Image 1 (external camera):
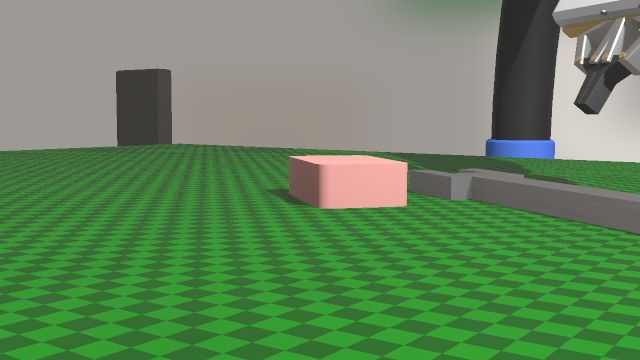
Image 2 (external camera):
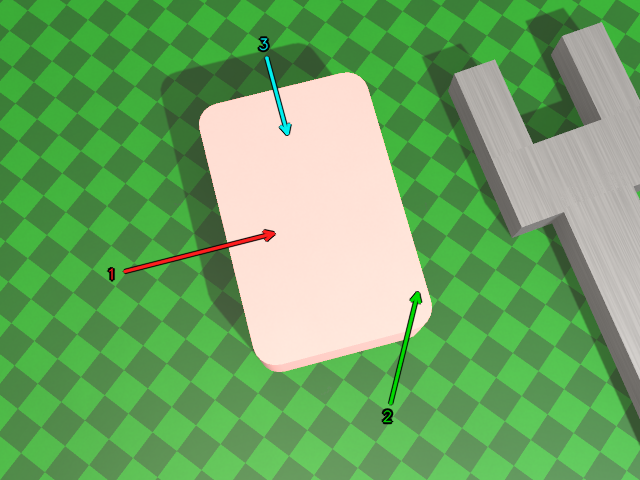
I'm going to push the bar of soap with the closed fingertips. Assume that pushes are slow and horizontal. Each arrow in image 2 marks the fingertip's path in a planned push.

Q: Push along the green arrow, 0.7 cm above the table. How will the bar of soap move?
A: It slides, and turns counterclockwise by about 30° (seen from above).
